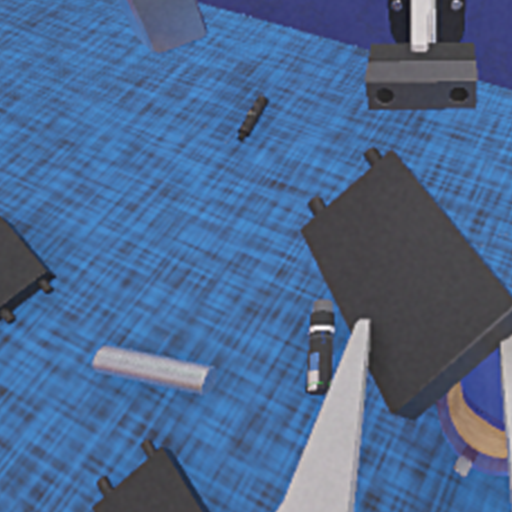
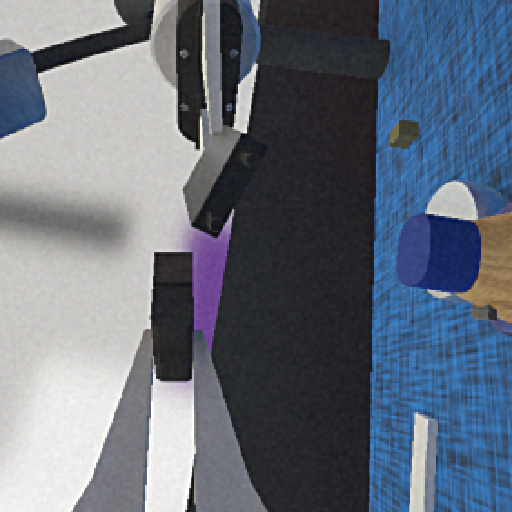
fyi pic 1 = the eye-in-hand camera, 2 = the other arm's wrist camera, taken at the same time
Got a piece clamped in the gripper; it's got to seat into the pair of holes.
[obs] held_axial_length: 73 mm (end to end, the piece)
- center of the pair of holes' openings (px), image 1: (421, 95)
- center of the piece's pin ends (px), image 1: (342, 177)
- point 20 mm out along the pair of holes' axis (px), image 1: (420, 137)
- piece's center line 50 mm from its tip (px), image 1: (416, 291)
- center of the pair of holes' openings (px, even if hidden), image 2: (174, 286)
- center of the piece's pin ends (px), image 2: (234, 193)
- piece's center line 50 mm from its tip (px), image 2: (215, 168)
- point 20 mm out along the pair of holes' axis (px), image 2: (175, 240)
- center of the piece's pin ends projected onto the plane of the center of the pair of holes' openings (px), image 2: (239, 233)
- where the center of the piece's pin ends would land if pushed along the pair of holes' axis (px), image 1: (349, 142)

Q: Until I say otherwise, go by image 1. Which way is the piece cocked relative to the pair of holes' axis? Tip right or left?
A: left

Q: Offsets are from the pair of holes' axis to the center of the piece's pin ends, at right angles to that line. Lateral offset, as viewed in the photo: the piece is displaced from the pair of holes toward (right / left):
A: Left

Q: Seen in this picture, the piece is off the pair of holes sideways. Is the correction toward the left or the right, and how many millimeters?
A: Toward the right, 21.2 mm

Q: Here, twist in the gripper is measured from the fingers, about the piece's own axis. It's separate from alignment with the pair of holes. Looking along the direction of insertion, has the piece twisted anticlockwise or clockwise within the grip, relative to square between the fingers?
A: anticlockwise

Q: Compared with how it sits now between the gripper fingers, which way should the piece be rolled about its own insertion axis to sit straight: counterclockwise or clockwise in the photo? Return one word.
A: clockwise

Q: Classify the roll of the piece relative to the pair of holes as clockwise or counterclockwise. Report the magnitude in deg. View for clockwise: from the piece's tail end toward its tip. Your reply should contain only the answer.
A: counterclockwise, 29°

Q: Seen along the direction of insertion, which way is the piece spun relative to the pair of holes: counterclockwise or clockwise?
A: It's spun counterclockwise.

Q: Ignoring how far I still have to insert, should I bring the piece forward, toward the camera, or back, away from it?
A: I should bring it forward.

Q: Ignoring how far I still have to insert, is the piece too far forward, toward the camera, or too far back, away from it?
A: It's too far back.

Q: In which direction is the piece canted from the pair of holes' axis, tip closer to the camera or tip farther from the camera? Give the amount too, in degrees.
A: farther, 9°

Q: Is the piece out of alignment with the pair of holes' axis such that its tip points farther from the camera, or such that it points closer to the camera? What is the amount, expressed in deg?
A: farther, 9°
